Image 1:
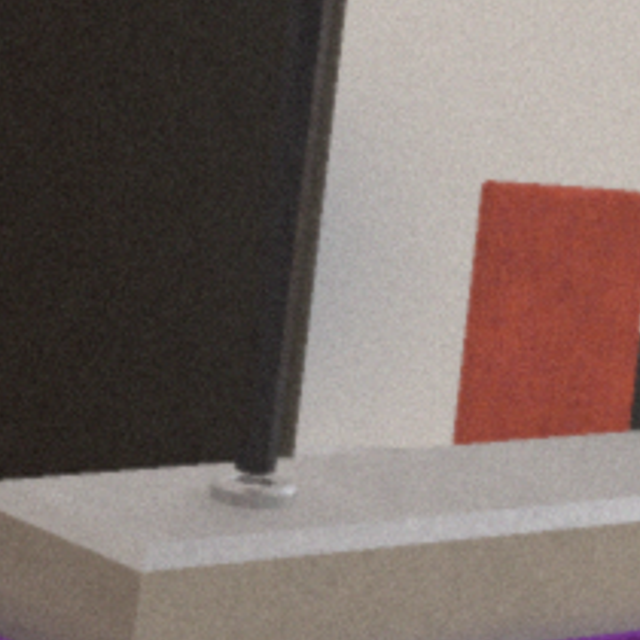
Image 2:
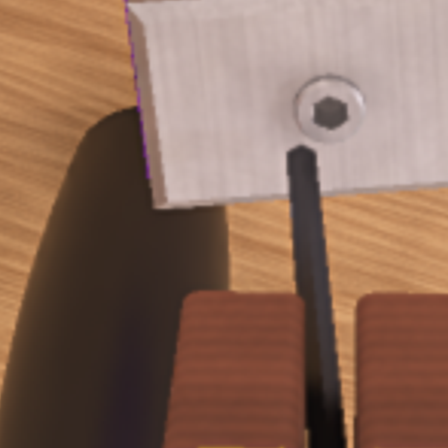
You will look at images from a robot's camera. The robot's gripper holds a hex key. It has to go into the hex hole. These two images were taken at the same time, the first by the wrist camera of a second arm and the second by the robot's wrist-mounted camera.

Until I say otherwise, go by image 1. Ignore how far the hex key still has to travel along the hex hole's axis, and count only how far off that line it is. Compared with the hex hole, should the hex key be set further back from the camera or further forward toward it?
Further back
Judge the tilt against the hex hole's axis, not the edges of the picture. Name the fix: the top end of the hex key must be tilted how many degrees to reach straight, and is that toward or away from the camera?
2 degrees toward the camera
